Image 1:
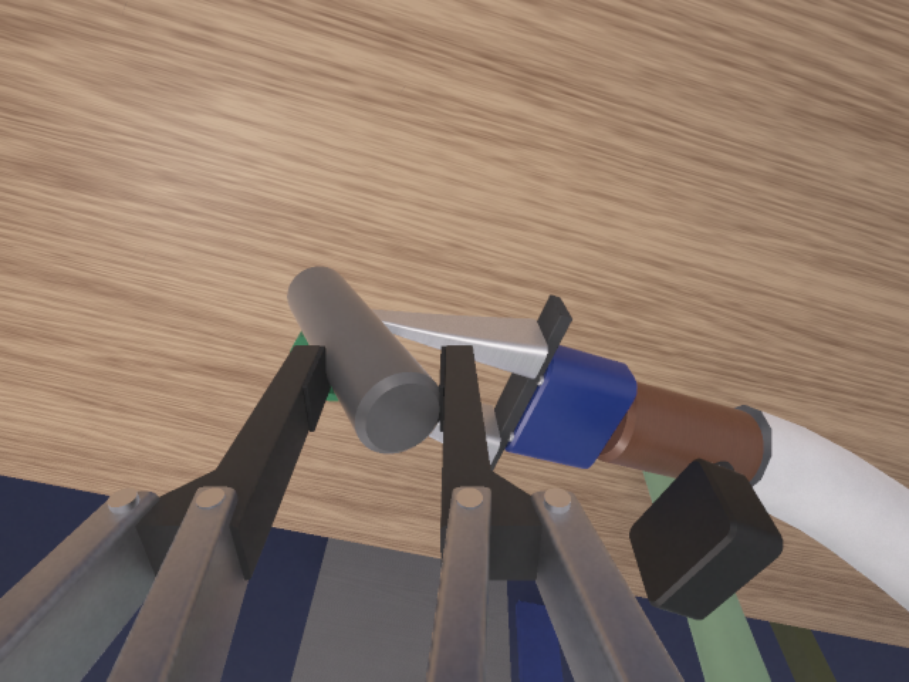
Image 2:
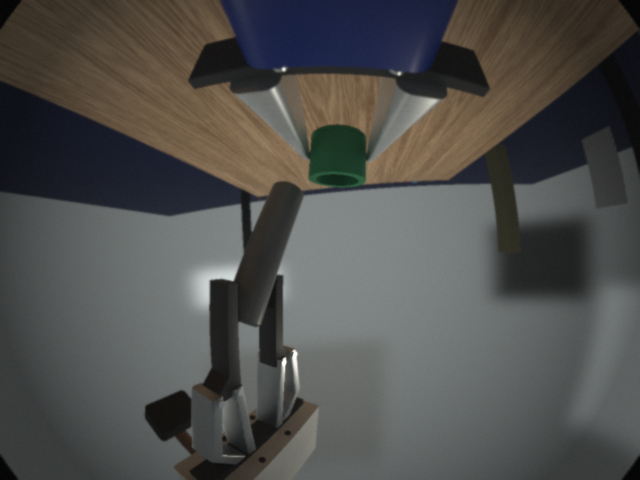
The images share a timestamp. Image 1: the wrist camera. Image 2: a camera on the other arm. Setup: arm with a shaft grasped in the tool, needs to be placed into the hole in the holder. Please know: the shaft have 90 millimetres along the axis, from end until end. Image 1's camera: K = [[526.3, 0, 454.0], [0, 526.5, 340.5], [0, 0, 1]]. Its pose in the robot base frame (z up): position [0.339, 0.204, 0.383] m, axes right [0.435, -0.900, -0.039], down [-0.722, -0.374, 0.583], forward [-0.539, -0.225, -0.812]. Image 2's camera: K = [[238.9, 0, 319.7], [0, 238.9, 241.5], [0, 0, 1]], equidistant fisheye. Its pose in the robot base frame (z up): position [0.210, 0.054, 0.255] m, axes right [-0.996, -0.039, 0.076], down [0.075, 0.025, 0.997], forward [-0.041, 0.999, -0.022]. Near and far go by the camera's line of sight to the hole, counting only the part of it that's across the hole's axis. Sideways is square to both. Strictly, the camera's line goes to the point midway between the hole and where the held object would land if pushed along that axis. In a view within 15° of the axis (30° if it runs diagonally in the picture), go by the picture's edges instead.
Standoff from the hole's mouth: 0.4 cm
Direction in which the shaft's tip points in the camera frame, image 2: [0.25, -0.88, 0.39]
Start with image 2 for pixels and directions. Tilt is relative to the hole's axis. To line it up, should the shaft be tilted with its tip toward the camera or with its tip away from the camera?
Tilt it 22.8° with its tip toward the camera.
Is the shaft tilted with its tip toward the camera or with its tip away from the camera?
It's tilted 22.8° with its tip away from the camera.
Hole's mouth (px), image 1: [331, 366]
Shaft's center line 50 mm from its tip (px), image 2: [262, 256]
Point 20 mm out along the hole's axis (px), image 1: [320, 394]
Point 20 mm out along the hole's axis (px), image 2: [335, 212]
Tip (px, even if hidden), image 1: [317, 294]
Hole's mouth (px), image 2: [337, 180]
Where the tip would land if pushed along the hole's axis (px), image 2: [289, 183]
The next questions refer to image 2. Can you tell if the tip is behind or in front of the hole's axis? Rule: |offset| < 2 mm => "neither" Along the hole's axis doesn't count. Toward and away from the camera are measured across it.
Behind
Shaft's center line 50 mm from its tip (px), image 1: [355, 348]
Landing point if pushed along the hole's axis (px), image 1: [319, 289]
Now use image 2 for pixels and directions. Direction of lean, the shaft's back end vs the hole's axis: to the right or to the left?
Left
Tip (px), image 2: [288, 189]
